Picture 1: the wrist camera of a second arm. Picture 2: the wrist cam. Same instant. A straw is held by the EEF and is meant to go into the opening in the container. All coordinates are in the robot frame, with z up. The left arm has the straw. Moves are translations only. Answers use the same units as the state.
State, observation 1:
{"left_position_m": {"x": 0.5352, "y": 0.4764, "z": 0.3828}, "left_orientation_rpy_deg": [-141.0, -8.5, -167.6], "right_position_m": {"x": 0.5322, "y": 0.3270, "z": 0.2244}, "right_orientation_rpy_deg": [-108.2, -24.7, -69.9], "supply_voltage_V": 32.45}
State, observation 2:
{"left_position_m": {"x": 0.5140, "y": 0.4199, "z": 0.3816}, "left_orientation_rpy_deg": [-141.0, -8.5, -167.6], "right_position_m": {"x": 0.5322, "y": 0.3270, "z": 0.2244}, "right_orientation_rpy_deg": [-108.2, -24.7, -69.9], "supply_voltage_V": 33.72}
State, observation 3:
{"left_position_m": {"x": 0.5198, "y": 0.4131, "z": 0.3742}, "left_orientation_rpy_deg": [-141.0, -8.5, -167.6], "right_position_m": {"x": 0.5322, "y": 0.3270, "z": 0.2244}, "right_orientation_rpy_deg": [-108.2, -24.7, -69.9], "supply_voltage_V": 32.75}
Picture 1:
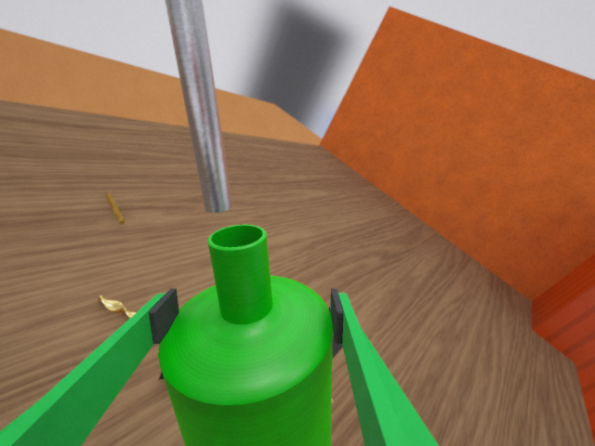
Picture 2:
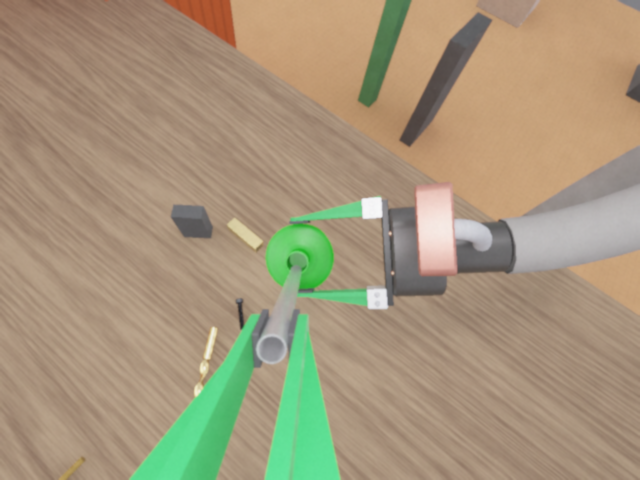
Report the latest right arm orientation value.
[-108.2, -24.7, -69.9]
